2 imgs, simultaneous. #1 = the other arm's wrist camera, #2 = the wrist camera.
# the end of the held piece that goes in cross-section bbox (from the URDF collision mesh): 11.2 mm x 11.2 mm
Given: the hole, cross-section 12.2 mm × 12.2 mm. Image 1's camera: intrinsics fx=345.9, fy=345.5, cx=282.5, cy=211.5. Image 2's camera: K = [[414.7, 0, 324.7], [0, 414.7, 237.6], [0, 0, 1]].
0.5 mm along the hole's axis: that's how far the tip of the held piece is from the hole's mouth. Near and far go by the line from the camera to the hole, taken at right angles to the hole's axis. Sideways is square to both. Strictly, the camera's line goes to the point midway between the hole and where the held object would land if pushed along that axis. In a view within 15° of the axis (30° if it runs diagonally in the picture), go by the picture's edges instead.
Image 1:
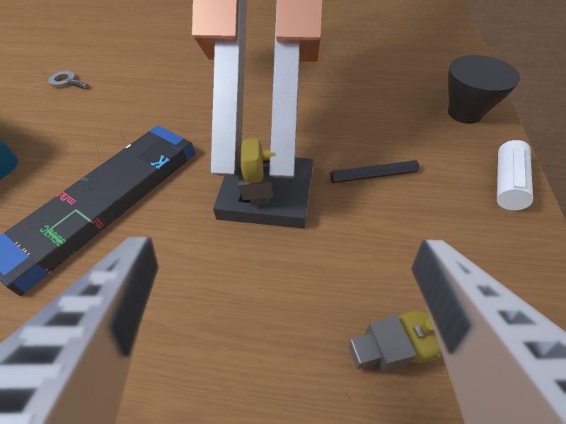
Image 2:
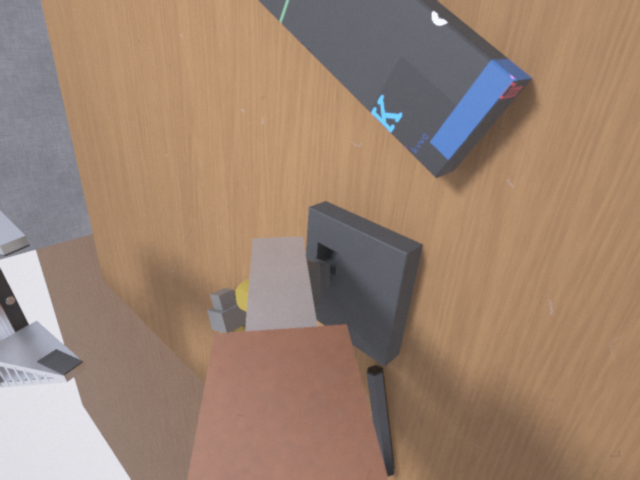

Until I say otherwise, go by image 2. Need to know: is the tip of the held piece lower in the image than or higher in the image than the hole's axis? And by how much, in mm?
3.8 mm lower
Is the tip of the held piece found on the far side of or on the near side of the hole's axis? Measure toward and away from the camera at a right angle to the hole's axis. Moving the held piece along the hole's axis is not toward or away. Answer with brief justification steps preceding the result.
Image 2: leading end at (321, 270), hole at (326, 258)
Image 1: leading end at (260, 198), hole at (249, 195)
Let g be the gap along the axis, d the offset away from image 2's camera, and s the offset downward in image 2
s ≈ 3.8 mm
In image 2 it looks 4.5 mm out along the axis: 0.76 g + 0.65 d - 0.01 s = 4.5
In image 1 it looks -2.8 mm out along the axis: 0.66 g - 0.68 d + 0.32 s = -2.8
Solving: g = 0.5 mm, d = 6.4 mm
So: far side
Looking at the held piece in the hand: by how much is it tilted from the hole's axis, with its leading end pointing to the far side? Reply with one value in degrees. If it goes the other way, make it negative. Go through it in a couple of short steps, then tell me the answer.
If it were straight, the held piece would be seen about 51° from end-on
It's seen about 49° from end-on
Its rear end leans 51 - 49 = 2° to the near side, so its leading end points to the far side
So: 2
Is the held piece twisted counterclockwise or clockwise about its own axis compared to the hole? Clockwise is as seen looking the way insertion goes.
counterclockwise
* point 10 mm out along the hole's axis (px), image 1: (247, 184)
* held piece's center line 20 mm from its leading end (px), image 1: (255, 176)
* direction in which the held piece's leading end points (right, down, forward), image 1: [0.08, 0.62, 0.78]
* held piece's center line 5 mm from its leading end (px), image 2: (313, 274)
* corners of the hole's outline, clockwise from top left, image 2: (317, 241), (337, 252), (335, 275), (316, 264)
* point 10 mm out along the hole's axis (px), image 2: (310, 266)
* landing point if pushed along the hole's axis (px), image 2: (322, 270)
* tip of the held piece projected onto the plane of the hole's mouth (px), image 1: (260, 198)
